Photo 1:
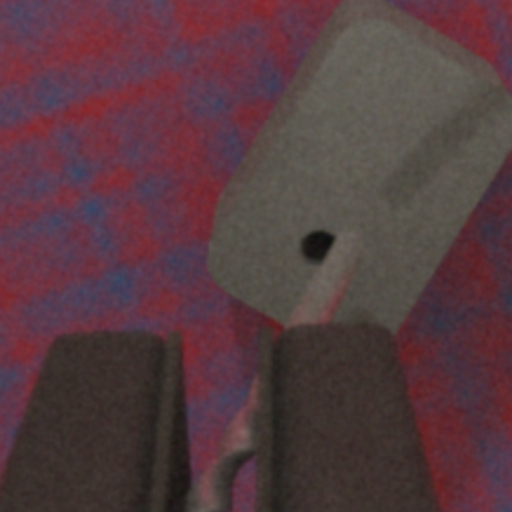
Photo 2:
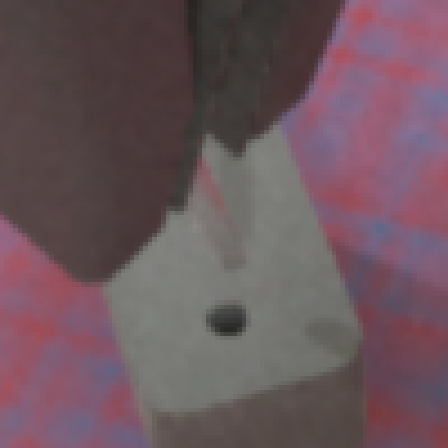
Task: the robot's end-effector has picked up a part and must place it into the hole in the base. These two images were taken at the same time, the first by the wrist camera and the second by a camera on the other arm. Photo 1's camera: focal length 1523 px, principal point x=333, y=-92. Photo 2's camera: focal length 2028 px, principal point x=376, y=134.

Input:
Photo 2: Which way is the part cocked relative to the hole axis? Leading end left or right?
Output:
Right
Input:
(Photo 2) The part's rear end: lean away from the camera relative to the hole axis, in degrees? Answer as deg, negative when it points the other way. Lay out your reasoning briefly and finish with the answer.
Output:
Leading end at x=231, y=256
10 mm back along its center line: x=210, y=214
If it were straight, that would be at x=222, y=189
The difference has a component of 20.6 px closer to the camera
At about 8.94 px/mm, that's 20.6 / 8.94 = 2.3 mm
Its rear end leans asin(2.3 / 10) = 13° that way, so its leading end points farther from the camera
=> -13
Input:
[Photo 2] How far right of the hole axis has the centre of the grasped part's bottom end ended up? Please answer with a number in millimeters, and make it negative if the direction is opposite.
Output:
+1.0
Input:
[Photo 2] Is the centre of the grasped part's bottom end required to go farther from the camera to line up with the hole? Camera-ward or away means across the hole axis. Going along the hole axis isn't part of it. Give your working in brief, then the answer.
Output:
Photo 2: leading end at x=231, y=256, hole at x=229, y=318
Photo 1: leading end at x=351, y=245, hole at x=319, y=249
Let g be the gap along the axis, d the offset away from photo 2's camera, and s the offset to the right in photo 2
s ≈ 1.0 mm
In photo 2 it looks 5.6 mm out along the axis: 0.57 g + 0.82 d = 5.6
In photo 1 it looks -0.2 mm out along the axis: 0.32 g - 0.69 d + 0.65 s = -0.2
Solving: g = 4.8 mm, d = 3.5 mm
=> No
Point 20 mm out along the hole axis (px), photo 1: x=323, y=322
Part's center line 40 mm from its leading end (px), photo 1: x=233, y=461
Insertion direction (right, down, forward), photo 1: [-0.03, -0.10, 0.99]
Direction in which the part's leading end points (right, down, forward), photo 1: [0.23, -0.18, 0.96]
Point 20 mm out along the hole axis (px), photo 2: x=209, y=185
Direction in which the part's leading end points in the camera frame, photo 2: [0.12, 0.42, 0.90]
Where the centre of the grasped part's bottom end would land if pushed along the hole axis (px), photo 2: x=235, y=286
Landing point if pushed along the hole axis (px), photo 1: x=350, y=230
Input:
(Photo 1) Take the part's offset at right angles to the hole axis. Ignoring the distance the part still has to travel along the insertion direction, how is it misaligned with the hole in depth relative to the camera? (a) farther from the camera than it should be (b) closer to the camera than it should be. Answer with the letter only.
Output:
b
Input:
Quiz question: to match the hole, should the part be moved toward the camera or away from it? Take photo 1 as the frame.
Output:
Away from it
